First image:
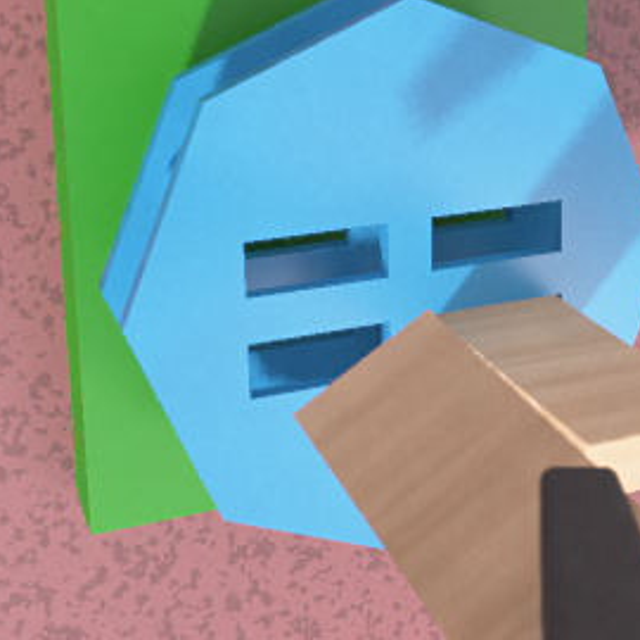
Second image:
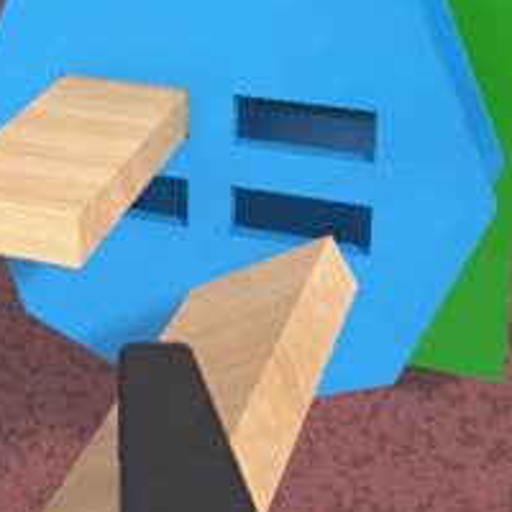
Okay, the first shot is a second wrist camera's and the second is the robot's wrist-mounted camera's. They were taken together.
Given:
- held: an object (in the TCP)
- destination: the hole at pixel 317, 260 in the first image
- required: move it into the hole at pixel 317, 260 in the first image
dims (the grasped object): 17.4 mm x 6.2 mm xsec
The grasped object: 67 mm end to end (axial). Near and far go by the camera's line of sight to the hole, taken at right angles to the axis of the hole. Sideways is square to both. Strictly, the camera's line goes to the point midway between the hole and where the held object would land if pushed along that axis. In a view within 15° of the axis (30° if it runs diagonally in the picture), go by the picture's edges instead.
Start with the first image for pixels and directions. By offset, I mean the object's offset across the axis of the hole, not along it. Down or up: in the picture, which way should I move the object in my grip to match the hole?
up

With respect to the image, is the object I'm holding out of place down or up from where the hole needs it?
down

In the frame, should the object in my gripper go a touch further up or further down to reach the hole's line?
up

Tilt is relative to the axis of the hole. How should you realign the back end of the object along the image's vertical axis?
Tilt it up

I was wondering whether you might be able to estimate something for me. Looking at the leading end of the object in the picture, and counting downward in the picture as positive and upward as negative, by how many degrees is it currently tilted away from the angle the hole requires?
-2°

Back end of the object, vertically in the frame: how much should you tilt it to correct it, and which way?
2°, up

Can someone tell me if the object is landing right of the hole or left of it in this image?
It's landing left of it.

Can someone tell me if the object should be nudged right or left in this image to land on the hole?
It should be nudged right.

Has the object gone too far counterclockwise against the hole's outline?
Yes

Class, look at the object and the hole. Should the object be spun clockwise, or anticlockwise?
clockwise
